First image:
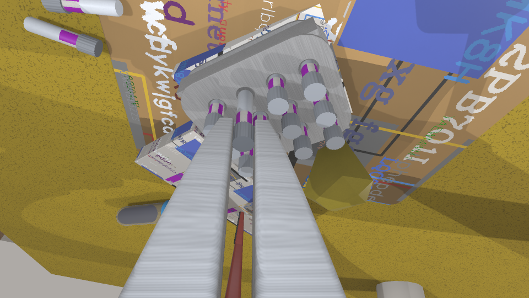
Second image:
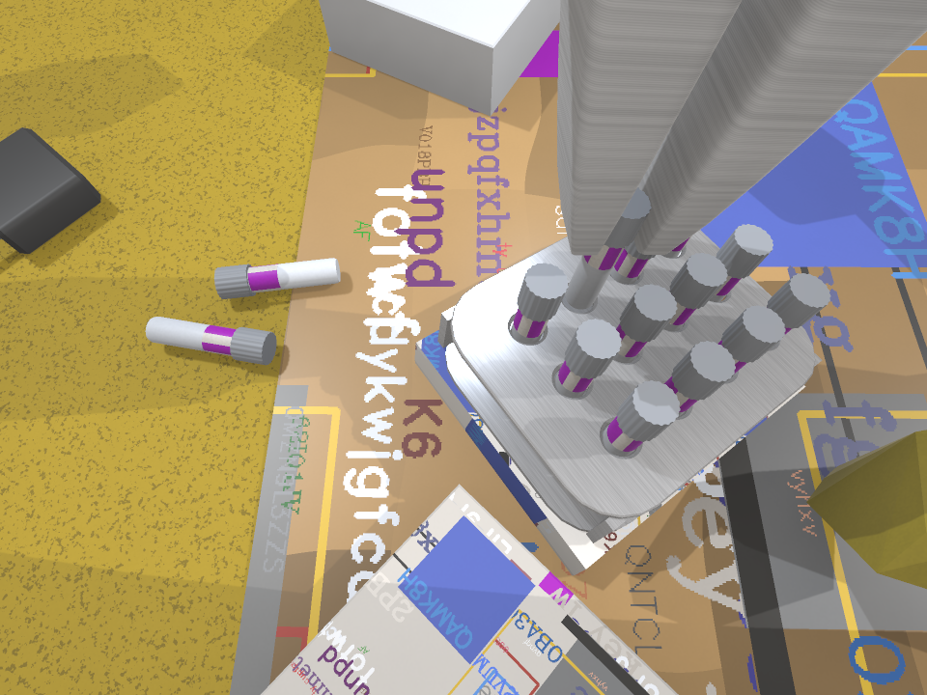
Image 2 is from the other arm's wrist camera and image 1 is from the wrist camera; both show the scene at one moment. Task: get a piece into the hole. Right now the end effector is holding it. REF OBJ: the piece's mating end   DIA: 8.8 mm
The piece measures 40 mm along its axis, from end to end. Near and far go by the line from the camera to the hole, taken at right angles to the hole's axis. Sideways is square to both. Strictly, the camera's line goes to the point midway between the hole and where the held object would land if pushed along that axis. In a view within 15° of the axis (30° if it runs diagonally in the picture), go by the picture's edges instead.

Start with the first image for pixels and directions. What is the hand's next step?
It's lined up and straight, so push it straight in.
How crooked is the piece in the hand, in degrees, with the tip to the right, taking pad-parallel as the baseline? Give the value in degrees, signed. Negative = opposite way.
0
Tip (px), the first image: [245, 95]
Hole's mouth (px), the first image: [245, 94]
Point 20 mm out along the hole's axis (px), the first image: [244, 116]
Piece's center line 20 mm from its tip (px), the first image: [244, 117]
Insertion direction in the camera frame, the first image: [-0.02, -0.72, 0.69]
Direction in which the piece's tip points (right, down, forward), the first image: [-0.02, -0.72, 0.69]
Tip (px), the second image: [579, 298]
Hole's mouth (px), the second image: [578, 297]
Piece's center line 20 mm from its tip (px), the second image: [600, 255]
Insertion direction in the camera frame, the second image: [-0.11, 0.48, 0.87]
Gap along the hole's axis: 0.000 m
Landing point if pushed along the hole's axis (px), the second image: [578, 298]
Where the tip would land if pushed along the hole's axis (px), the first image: [245, 95]
